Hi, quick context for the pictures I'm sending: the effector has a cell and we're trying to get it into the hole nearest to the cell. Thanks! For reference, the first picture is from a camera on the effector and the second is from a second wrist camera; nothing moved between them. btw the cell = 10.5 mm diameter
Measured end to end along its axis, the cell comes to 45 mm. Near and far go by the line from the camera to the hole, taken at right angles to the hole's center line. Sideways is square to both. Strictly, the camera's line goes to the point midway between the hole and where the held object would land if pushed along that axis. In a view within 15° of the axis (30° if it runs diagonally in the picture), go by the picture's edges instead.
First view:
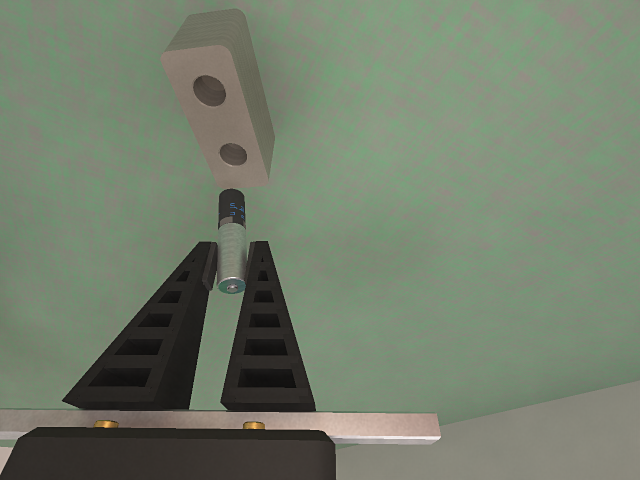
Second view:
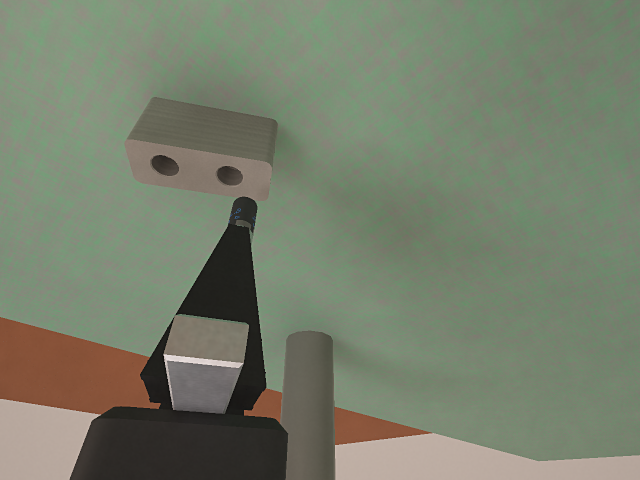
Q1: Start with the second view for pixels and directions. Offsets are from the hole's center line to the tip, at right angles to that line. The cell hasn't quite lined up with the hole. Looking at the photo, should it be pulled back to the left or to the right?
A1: It should be pulled back to the left.
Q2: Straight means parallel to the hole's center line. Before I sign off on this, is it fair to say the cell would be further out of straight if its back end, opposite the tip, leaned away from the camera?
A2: No
